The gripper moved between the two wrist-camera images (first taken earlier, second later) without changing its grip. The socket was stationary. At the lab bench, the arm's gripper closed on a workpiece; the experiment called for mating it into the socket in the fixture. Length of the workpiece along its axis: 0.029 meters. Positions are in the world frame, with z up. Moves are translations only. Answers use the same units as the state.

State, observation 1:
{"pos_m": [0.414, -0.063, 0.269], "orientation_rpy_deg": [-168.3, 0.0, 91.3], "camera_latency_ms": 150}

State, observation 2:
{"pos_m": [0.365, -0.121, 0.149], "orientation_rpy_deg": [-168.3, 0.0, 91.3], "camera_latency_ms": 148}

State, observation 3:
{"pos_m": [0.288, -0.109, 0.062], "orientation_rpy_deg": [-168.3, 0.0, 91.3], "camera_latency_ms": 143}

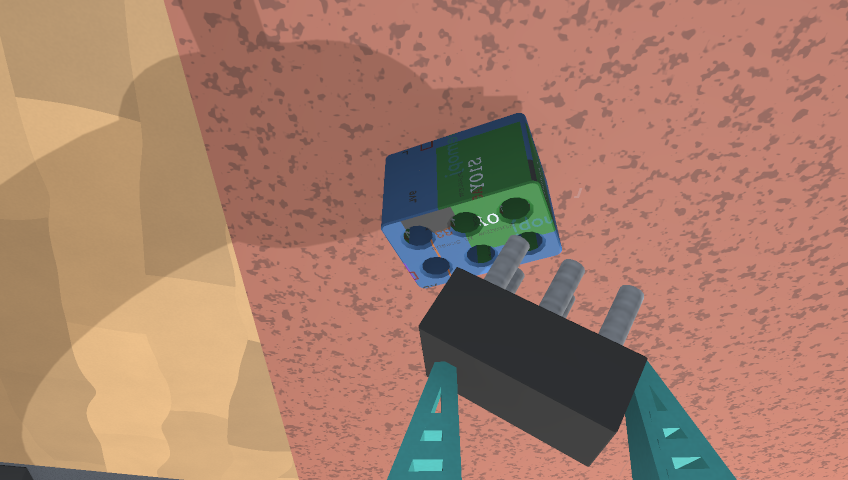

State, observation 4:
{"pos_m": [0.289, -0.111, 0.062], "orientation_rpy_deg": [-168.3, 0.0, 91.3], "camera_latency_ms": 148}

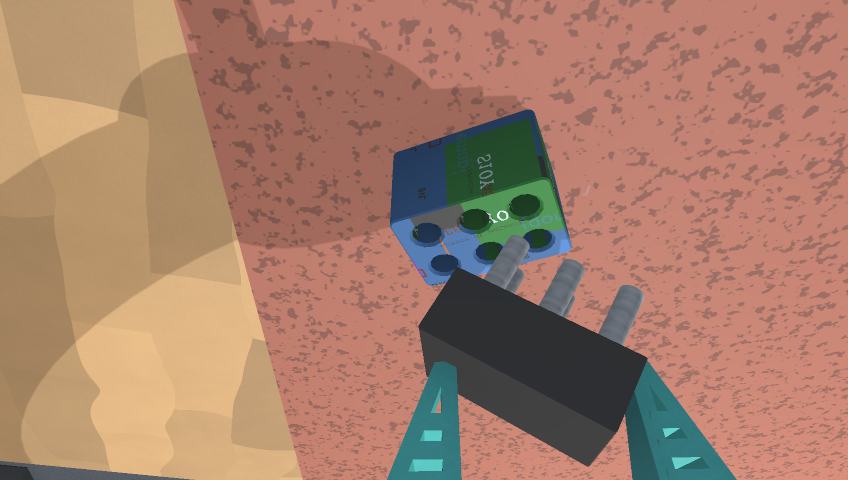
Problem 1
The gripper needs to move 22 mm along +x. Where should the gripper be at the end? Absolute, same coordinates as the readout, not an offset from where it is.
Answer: [0.311, -0.111, 0.062]

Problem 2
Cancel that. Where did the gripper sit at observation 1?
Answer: [0.414, -0.063, 0.269]
